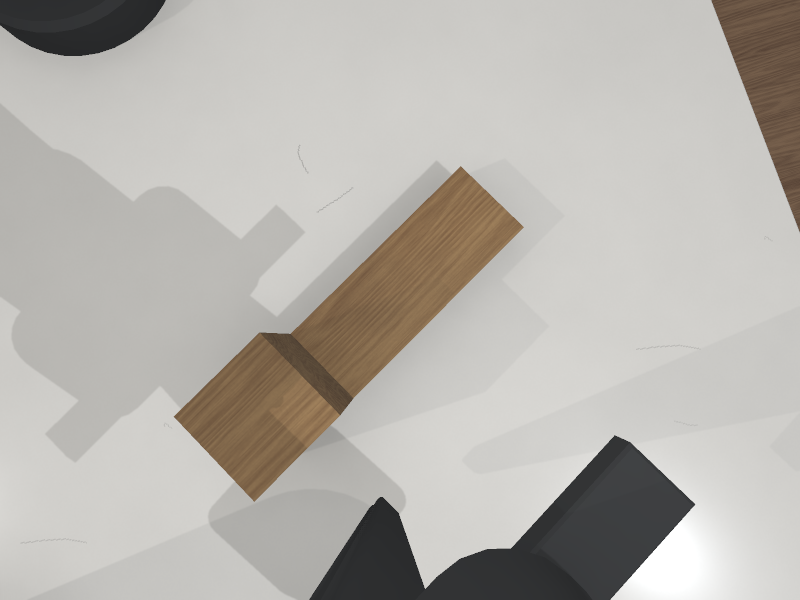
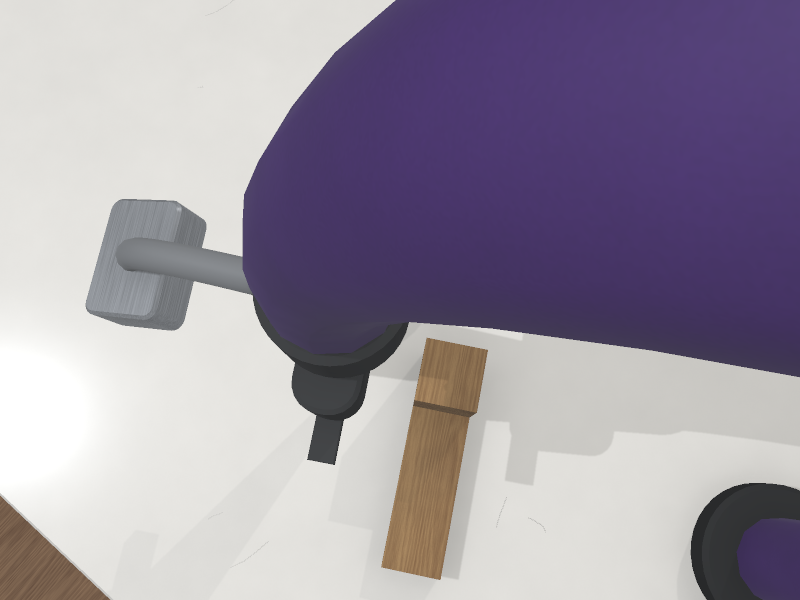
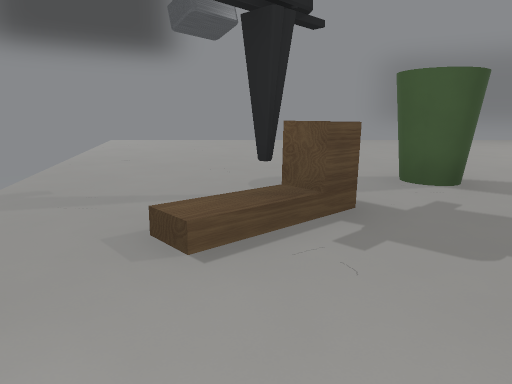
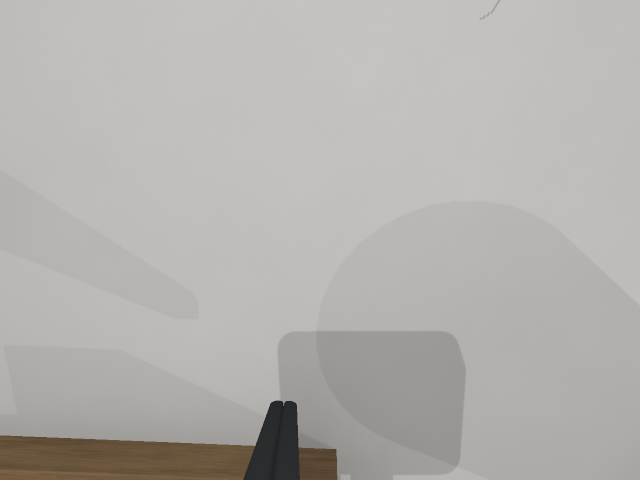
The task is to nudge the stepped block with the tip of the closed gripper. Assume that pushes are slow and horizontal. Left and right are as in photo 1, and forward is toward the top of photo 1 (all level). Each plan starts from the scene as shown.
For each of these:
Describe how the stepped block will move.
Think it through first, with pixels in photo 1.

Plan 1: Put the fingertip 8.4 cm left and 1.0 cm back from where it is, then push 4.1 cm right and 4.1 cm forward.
Center of mass: (337, 349)
Path: (154, 537) to (266, 425)
Looking along the push, its line passes 0.2 cm right of the center of mass.
That leaves almost no lever to turn it.
Answer: It slides along with almost no turn.

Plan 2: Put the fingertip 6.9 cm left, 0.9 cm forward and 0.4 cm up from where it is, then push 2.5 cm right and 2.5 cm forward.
Center of mass: (337, 349)
Path: (193, 491) to (262, 421)
The line of the push goes through the center of mass.
That leaves almost no lever to turn it.
Answer: It slides along with almost no turn.

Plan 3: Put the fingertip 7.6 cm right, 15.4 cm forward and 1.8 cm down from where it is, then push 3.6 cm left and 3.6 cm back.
Center of mass: (337, 349)
Path: (562, 127) to (480, 208)
The line of the push goes through the center of mass.
That leaves almost no lever to turn it.
Answer: It slides along with almost no turn.
